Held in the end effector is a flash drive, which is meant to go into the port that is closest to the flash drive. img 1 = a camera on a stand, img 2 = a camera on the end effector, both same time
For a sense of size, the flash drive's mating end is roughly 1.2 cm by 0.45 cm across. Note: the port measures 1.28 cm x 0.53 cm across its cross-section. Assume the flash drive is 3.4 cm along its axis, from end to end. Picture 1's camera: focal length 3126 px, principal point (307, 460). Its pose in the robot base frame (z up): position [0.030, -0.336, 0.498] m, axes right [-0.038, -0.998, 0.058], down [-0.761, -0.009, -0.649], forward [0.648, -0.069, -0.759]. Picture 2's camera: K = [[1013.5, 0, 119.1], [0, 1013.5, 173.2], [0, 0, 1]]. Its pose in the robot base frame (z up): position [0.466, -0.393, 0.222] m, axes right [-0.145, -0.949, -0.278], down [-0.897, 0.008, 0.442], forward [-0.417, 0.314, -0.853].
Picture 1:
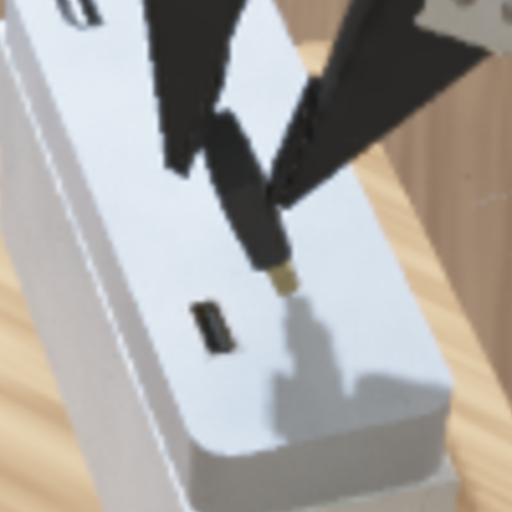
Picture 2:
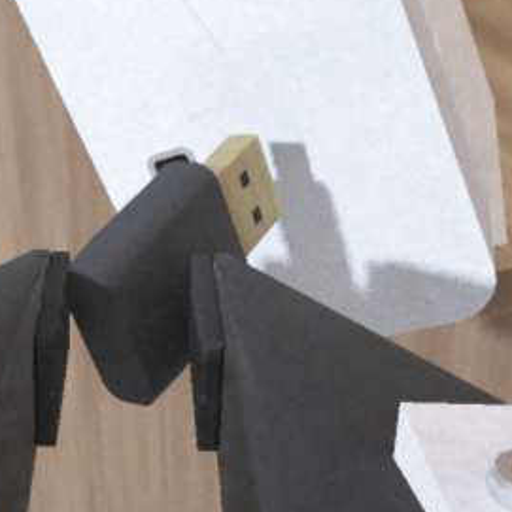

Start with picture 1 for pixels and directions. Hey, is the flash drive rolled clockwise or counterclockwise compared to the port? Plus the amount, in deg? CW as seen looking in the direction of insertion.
5° clockwise
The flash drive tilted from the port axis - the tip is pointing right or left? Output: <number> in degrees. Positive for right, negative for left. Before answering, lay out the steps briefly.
Tip at (282, 268)
30 mm back along its center line: (231, 166)
If it were straight, that would be at (291, 143)
The difference has a component of 58.5 px left
At about 5.99 px/mm, that's 58.5 / 5.99 = 9.8 mm
Its tail end leans asin(9.8 / 30) = 19° that way, so its tip points right
Answer: +19
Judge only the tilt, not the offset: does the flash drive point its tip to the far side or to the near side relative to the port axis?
far side
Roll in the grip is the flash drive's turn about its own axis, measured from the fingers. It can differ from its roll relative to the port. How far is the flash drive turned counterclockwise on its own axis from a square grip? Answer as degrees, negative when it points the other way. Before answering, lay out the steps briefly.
Across its tip, its midline runs from (270, 273) to (294, 264)
Square in the fingers, that would run from (270, 268) to (294, 268)
So it's rolled about 25° counterclockwise
Answer: +25
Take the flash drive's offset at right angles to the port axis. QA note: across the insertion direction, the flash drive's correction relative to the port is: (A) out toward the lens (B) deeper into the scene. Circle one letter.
A
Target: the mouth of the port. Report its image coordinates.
(212, 327)
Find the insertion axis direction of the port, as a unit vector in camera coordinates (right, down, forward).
[-0.06, 0.65, 0.76]
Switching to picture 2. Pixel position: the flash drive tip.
(257, 173)
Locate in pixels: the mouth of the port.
(186, 196)
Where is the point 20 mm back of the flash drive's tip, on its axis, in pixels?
(176, 263)
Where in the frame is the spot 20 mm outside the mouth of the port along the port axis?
(151, 269)
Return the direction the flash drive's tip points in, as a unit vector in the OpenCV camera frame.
[0.56, -0.52, 0.64]
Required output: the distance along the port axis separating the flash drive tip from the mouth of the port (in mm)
7.5
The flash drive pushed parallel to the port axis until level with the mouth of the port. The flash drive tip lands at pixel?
(266, 149)
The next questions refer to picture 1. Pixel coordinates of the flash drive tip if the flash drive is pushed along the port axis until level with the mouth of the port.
(280, 298)
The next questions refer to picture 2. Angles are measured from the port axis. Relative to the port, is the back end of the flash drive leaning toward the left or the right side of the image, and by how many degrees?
Toward the left side, 14 degrees
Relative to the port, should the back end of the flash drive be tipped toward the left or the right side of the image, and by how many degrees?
Toward the right side, 14 degrees
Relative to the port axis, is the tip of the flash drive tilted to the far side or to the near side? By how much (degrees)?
15° to the near side
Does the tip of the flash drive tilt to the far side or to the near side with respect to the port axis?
near side
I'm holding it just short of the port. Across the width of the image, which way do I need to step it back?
To the left.
